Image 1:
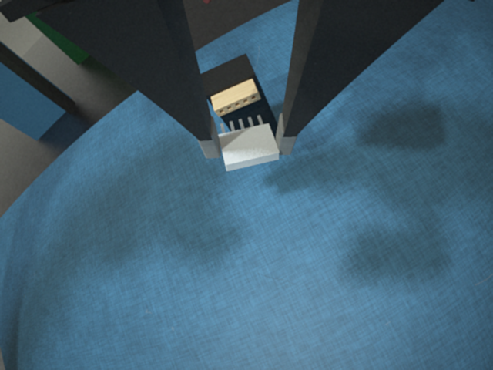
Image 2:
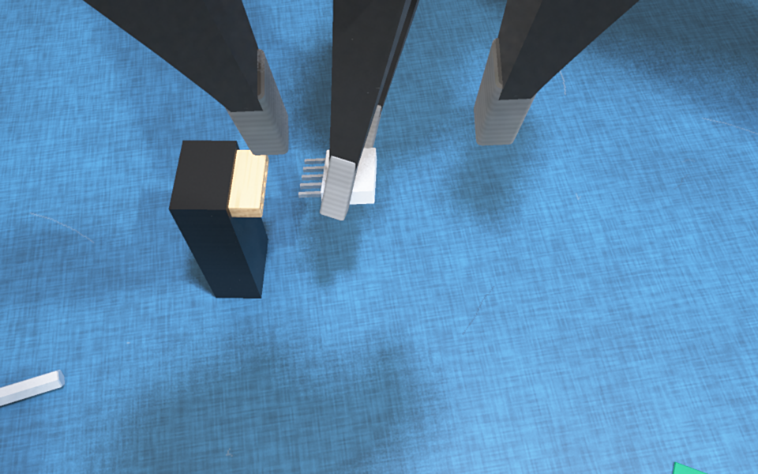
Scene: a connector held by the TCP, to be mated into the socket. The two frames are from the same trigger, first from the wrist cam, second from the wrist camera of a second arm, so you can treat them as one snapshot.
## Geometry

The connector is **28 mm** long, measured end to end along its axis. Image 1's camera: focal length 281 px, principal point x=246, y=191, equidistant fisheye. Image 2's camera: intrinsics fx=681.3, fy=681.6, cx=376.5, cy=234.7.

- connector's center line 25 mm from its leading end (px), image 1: x=251, y=156
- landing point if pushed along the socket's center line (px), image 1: x=234, y=100
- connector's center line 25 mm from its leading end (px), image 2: x=366, y=175
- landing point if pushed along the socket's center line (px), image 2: x=262, y=177
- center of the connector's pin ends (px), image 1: x=240, y=120
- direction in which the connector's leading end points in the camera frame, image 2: [-1.00, 0.04, 0.08]
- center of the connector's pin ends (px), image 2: x=301, y=177
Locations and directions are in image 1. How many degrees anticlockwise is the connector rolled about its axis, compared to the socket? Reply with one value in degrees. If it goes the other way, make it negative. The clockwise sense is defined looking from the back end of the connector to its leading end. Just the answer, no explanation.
-16
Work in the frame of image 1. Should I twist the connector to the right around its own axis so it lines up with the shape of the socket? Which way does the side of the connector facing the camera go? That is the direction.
no
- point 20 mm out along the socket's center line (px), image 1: x=245, y=130
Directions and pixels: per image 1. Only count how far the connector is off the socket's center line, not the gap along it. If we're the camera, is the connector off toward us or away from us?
toward us
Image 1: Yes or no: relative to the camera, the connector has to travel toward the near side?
No
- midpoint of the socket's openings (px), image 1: x=237, y=104
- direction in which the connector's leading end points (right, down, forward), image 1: [-0.23, -0.85, 0.48]
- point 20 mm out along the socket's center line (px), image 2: x=314, y=183
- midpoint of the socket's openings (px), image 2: x=264, y=183
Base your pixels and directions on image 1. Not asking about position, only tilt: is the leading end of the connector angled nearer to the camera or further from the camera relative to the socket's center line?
further
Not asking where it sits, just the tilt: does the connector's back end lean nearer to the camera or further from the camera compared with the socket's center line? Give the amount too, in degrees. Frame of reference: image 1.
nearer, 4 degrees
